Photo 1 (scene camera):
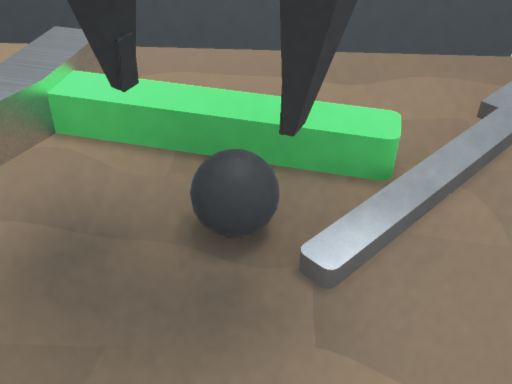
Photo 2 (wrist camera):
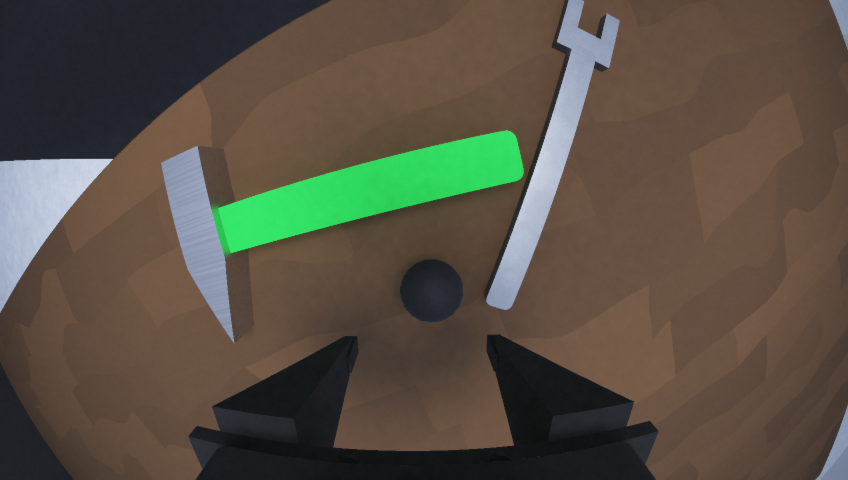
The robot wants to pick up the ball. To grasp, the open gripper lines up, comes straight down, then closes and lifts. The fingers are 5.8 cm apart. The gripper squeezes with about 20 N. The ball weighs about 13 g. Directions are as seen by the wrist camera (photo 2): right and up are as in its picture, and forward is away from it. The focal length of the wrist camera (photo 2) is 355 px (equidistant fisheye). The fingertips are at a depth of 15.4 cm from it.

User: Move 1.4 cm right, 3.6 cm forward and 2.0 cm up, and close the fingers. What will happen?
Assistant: It's held firmly, and lifts cleanly.

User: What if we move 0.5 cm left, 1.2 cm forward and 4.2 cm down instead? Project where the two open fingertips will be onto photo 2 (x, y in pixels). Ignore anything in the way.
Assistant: (356, 413) and (469, 413)

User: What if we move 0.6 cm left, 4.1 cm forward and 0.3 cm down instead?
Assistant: (361, 328) and (464, 327)

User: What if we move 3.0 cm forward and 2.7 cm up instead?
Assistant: (367, 278) and (477, 277)

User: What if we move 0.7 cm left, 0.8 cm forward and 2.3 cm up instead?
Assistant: (345, 292) and (470, 291)

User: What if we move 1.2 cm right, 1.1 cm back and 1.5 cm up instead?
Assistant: (380, 318) and (519, 315)

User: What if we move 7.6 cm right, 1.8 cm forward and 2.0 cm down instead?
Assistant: (512, 368) and (609, 358)

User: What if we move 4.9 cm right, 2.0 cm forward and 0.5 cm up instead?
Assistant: (463, 323) and (570, 317)

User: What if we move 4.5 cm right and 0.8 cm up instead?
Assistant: (458, 327) and (579, 321)
